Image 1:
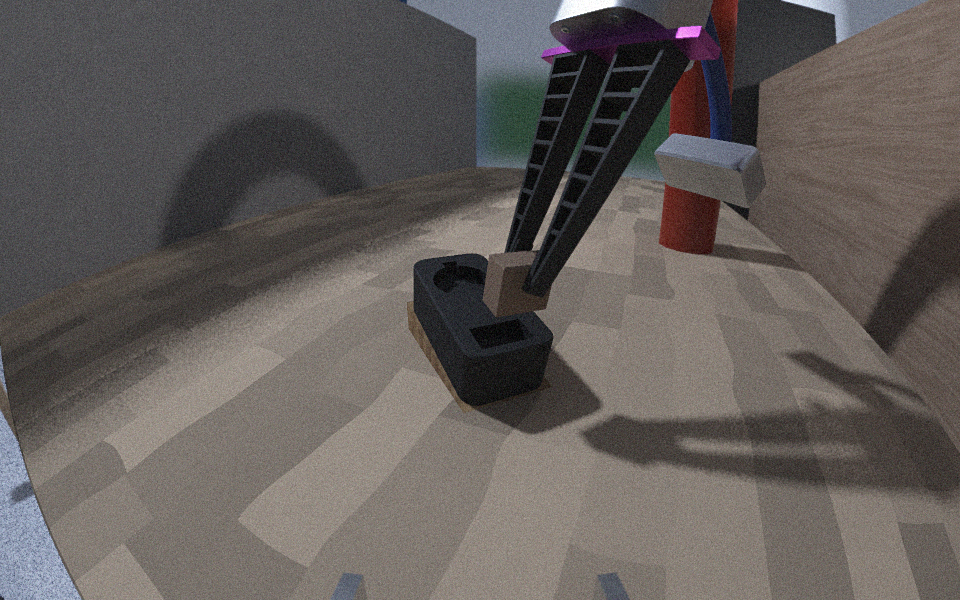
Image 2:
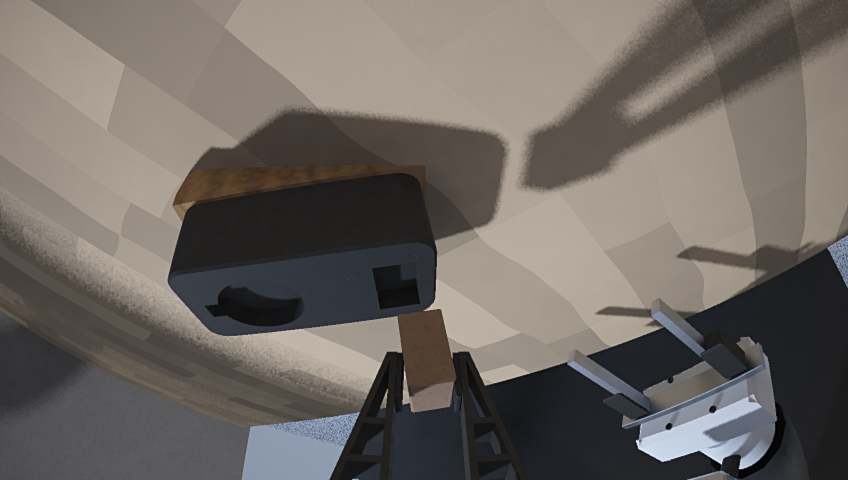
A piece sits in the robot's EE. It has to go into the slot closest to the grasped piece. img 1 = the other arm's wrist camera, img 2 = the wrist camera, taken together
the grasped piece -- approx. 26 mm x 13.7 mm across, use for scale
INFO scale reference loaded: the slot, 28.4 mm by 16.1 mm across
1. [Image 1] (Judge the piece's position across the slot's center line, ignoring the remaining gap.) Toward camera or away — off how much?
3 mm toward the camera.

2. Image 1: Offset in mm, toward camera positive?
3 mm

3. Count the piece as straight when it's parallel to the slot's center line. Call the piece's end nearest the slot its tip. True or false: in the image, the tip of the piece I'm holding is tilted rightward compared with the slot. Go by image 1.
False

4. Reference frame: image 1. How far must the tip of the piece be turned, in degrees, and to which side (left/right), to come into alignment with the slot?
1.6 degrees, right

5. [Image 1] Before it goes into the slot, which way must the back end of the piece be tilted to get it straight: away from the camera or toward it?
The back end must be tilted 2.0° toward the camera.

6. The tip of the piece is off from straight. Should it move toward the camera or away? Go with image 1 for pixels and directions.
away

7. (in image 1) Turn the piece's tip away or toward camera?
away

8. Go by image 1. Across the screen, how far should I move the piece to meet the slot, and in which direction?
4 mm to the left

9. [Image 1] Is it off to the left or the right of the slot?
right
